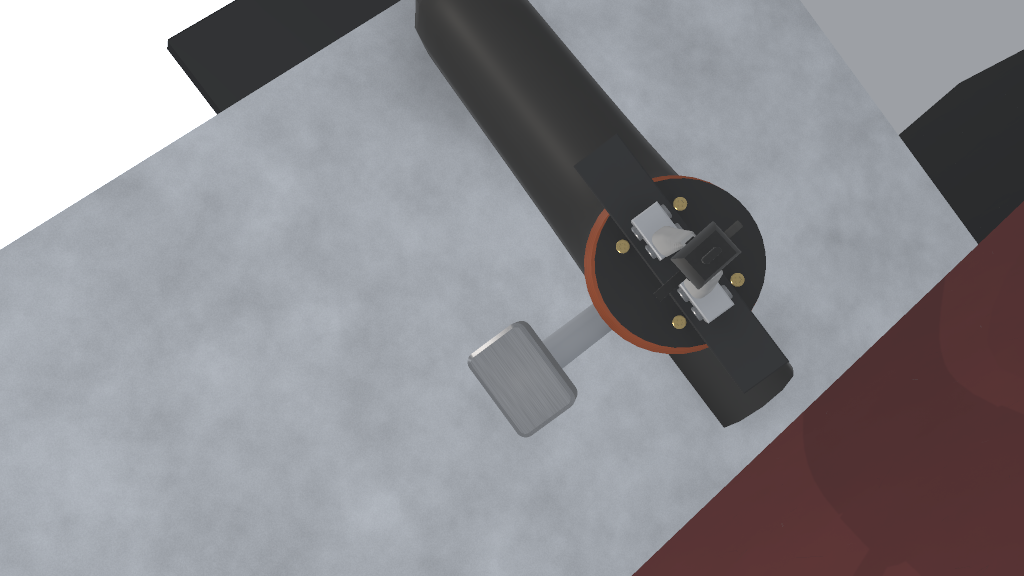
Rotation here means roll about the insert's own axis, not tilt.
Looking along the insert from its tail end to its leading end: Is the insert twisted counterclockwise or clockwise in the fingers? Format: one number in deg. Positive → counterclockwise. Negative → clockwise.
-5
